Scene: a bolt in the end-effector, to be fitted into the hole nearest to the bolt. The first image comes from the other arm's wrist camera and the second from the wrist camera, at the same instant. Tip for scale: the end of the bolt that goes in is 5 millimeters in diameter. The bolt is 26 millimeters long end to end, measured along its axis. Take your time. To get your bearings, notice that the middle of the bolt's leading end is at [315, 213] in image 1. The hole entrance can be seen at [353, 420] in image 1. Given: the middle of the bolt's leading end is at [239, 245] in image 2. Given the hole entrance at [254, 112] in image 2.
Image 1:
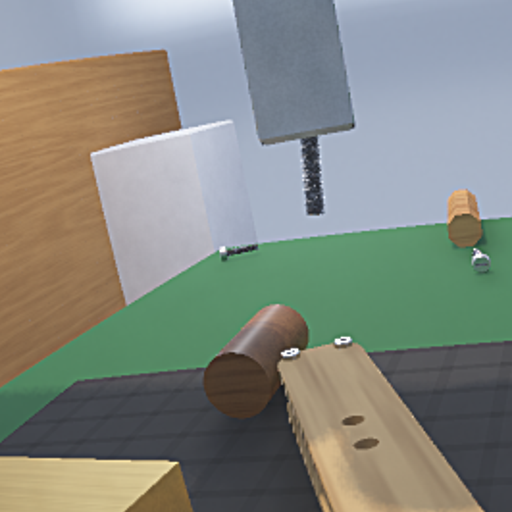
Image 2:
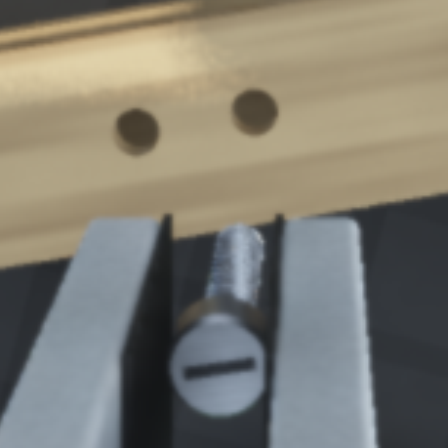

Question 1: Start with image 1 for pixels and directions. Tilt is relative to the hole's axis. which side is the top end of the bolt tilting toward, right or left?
right
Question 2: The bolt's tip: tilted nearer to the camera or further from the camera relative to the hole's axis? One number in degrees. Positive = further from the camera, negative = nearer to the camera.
+1
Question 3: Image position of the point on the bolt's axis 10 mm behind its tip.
[312, 174]
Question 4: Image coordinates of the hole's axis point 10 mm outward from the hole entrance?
[346, 386]
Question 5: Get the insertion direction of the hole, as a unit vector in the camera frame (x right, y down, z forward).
[0.16, 0.90, 0.40]
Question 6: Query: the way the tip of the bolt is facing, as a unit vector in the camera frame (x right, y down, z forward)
[0.06, 0.90, 0.42]
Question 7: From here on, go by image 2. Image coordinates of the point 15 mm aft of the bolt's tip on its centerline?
[228, 311]
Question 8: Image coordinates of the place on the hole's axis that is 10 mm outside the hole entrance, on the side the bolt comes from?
[251, 130]
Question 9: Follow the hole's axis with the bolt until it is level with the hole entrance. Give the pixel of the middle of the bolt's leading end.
[258, 114]
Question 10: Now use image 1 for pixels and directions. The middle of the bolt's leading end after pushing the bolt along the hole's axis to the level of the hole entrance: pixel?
[354, 419]
